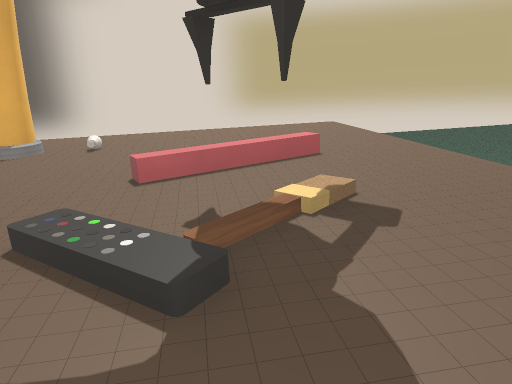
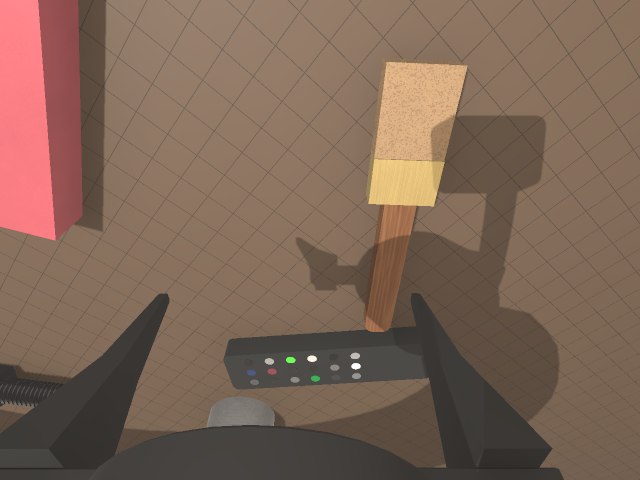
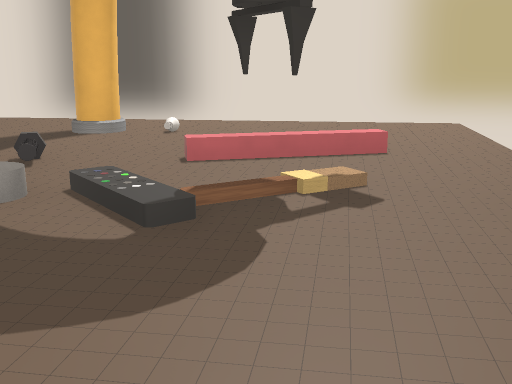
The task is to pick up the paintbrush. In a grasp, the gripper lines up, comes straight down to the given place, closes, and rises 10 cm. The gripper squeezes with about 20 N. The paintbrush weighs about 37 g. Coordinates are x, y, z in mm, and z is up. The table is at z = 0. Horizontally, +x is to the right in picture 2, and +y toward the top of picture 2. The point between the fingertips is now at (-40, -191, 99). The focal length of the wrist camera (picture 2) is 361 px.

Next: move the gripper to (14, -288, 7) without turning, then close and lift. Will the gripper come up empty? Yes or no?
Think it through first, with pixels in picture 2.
Open fingertips: (324, 309) and (441, 309)
Their height above the table: 7 mm
Way in: clear.
The fingers overlap it by 5 mm from their tips.
Width at the pads: 17 mm
Once gripped, the pads press on it head-on.
Weight: about 37 g
Center of mass: (398, 203), 83 mm horizontally from the middle of where it's gripped
The pads can hold that.
Answer: No

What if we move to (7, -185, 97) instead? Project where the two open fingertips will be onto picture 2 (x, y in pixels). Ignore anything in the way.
(306, 279) and (553, 279)

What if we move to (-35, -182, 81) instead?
(195, 243) and (419, 243)

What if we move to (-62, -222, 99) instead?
(131, 355) and (344, 355)

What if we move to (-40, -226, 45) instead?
(220, 274) and (379, 274)

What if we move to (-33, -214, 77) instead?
(215, 301) and (409, 301)

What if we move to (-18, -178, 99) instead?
(229, 265) and (487, 265)

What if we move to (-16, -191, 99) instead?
(241, 296) and (483, 296)
